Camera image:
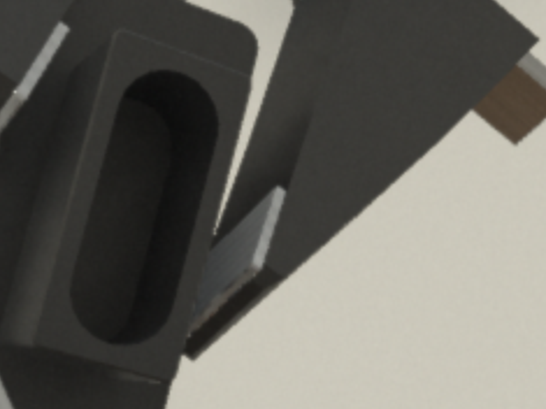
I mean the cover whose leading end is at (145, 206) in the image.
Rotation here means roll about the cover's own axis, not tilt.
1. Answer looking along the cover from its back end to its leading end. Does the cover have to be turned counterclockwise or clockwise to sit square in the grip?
counterclockwise
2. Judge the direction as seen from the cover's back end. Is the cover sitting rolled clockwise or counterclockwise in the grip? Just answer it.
clockwise
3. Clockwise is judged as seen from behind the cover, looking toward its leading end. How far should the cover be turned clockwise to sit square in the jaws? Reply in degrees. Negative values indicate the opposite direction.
-18
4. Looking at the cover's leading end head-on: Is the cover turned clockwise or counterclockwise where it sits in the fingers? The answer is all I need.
counterclockwise
